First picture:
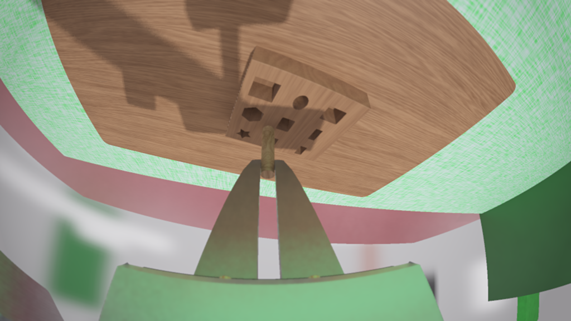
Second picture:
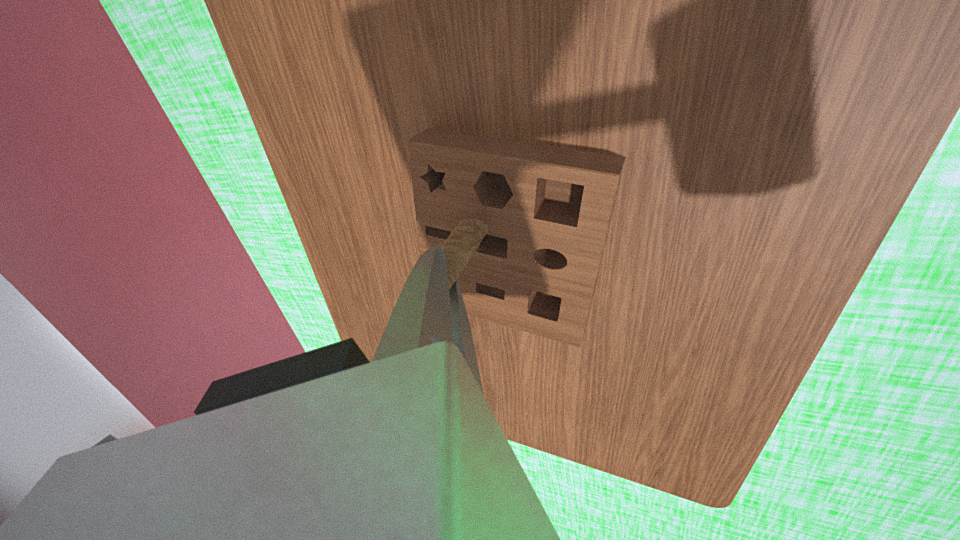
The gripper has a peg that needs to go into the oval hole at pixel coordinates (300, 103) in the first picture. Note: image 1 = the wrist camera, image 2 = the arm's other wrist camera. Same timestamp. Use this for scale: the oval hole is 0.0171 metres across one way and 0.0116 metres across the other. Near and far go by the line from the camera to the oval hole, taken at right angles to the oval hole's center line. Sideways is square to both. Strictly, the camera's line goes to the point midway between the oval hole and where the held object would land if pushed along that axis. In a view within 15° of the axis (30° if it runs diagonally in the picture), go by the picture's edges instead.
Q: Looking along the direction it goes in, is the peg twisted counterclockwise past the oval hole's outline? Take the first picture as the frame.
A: Yes.
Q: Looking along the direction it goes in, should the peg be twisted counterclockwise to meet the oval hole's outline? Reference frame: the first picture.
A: No.
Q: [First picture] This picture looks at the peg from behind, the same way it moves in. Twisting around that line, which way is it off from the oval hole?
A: Counterclockwise.
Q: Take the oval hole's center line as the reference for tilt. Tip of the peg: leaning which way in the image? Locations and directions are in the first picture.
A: Left
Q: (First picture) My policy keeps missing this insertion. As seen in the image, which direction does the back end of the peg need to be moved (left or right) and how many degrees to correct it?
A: Left, 6 degrees
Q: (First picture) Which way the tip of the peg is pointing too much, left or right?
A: It points too much to the left.
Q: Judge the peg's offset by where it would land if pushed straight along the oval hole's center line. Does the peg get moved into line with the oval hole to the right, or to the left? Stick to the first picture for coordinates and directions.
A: right
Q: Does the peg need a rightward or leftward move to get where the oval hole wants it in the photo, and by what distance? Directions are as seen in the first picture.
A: Rightward, 24.8 mm
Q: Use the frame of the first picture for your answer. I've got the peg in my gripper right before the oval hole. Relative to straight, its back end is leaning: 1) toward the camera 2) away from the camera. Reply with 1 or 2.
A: 2
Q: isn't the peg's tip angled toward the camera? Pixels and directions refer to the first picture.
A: yes
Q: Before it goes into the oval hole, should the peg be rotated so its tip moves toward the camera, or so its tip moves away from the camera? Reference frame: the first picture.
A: It should be rotated so its tip moves away from the camera.
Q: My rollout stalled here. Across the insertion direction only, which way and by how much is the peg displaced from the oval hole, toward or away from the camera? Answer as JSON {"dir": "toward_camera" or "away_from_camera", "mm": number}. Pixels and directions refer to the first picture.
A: {"dir": "away_from_camera", "mm": 31.9}
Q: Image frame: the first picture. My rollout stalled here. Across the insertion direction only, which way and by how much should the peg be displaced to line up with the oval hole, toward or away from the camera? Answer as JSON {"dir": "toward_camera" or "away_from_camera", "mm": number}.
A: {"dir": "toward_camera", "mm": 31.9}
